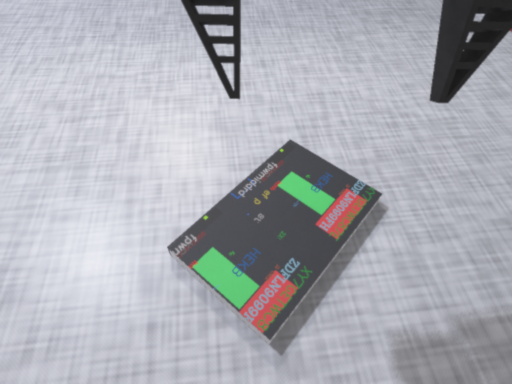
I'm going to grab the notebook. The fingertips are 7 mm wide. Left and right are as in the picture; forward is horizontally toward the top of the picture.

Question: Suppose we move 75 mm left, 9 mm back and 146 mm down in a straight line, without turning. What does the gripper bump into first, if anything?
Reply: The notebook
